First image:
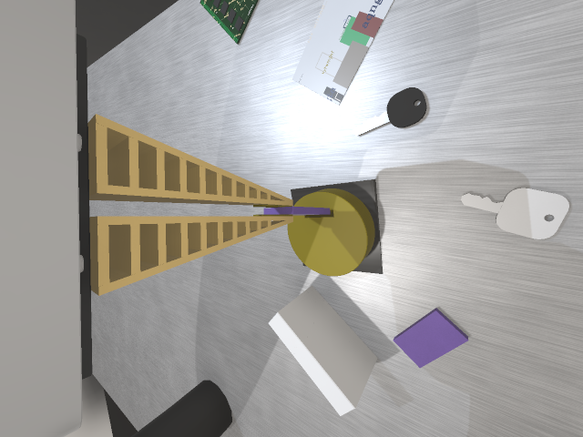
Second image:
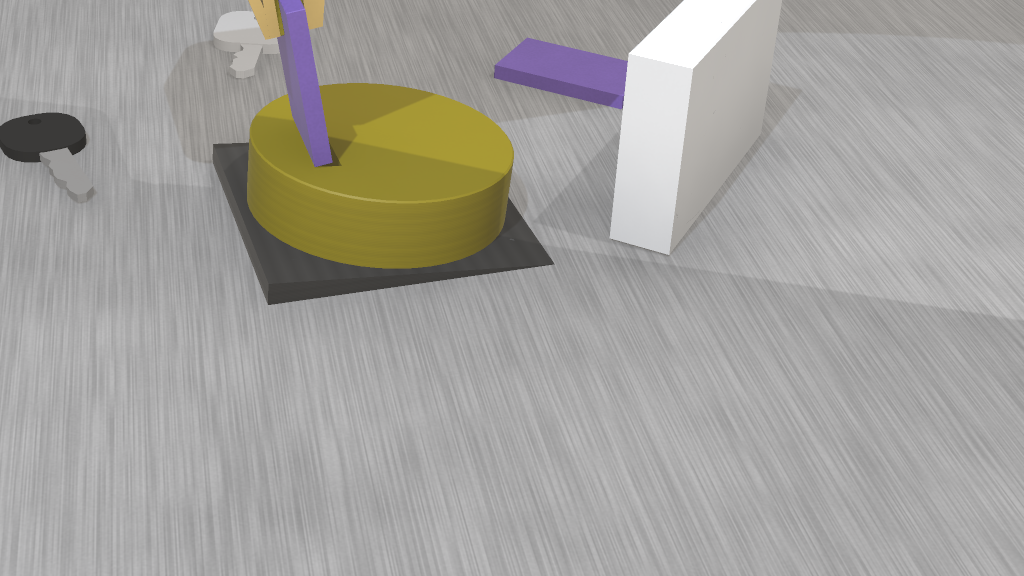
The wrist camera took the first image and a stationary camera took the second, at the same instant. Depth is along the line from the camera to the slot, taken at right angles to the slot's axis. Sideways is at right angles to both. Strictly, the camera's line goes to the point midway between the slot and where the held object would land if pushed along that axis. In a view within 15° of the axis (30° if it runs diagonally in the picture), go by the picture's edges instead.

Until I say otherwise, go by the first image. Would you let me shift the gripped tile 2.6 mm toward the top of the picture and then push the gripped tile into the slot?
No. That move goes the wrong way. Tilt the gripped tile's tail end 14° toward the bottom of the picture, pivoting on its leading end. Move the gripped tile 2.6 mm toward the bottom of the picture. Then push it straight in.

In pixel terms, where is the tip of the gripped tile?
[315, 211]

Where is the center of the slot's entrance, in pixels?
[318, 214]

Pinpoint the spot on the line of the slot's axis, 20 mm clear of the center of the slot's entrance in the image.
[305, 220]

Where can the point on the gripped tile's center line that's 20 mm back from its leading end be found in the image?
[301, 211]

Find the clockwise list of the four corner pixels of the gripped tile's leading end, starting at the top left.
[302, 209], [330, 208], [330, 214], [302, 215]

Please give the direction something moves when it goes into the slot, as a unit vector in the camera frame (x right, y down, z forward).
[0.56, -0.25, 0.79]

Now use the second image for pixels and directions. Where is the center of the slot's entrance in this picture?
[319, 143]

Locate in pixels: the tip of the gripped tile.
[312, 139]

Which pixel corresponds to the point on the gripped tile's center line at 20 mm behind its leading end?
[300, 76]

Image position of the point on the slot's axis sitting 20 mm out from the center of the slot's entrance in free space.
[324, 75]

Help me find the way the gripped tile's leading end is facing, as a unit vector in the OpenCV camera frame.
[0.07, 0.77, 0.64]

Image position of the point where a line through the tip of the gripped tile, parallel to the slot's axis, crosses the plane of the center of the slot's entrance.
[311, 144]

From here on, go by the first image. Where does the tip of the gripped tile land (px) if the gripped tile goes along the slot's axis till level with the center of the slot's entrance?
[316, 211]
